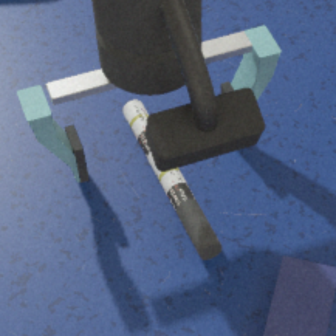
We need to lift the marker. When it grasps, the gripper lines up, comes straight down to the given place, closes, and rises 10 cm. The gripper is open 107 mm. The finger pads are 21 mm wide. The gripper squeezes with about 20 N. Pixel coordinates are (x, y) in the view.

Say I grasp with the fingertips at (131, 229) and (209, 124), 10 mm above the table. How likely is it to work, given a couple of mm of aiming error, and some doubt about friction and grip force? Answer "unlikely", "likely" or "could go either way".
could go either way
